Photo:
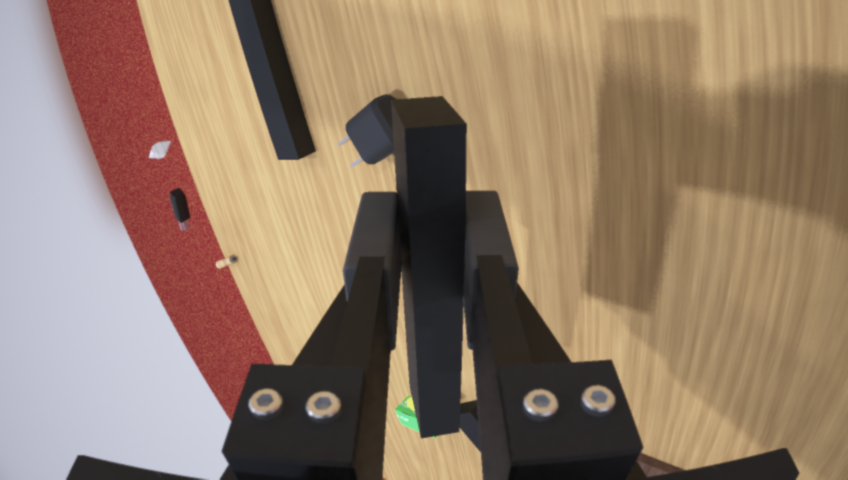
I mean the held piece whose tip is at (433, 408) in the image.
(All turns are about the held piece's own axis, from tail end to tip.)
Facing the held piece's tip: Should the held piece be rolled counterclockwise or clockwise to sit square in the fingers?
Counterclockwise
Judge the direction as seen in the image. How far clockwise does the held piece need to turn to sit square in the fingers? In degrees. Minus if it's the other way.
11
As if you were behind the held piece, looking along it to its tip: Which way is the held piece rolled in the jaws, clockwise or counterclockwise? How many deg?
11 degrees counterclockwise
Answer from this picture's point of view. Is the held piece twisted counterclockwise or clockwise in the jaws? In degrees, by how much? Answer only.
11 degrees counterclockwise
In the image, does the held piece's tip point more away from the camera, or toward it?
Away
